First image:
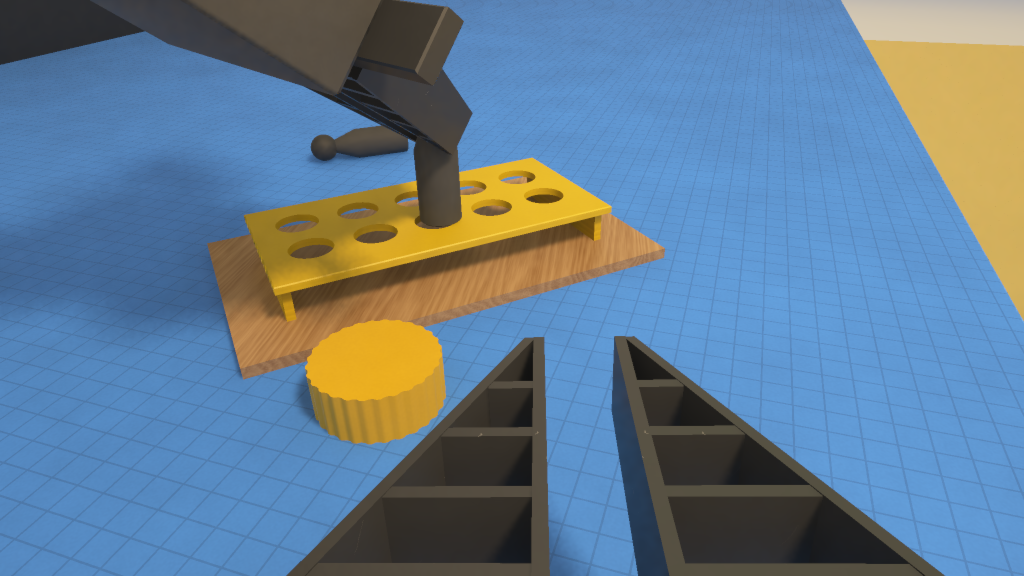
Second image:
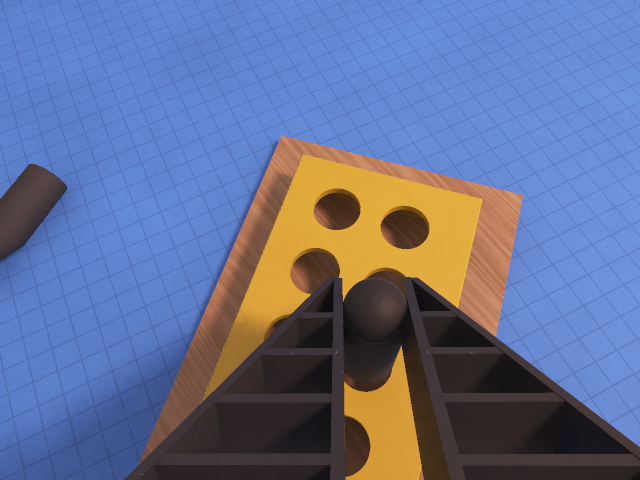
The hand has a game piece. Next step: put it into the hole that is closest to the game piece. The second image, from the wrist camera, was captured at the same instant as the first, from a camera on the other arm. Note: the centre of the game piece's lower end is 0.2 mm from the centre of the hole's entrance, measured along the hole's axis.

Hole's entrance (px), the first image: (435, 219)
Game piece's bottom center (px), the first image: (441, 218)
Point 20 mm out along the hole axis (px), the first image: (431, 167)
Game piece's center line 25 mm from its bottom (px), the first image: (435, 152)
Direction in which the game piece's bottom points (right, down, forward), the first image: [0.02, 0.86, 0.51]
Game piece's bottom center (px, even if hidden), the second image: (367, 356)
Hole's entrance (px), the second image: (364, 363)
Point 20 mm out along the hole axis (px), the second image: (367, 346)
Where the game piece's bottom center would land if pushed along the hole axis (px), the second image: (367, 356)
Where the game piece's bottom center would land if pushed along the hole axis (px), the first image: (441, 218)

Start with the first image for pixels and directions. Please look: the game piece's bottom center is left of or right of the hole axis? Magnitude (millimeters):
Right, 2.0 mm

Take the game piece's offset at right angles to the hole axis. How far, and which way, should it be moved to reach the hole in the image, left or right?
2.0 mm left

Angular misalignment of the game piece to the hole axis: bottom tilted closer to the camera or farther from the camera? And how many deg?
0°

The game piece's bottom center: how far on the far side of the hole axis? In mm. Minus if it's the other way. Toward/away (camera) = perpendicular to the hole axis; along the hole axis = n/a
0.6

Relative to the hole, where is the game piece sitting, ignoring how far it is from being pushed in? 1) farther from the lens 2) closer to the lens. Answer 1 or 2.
1
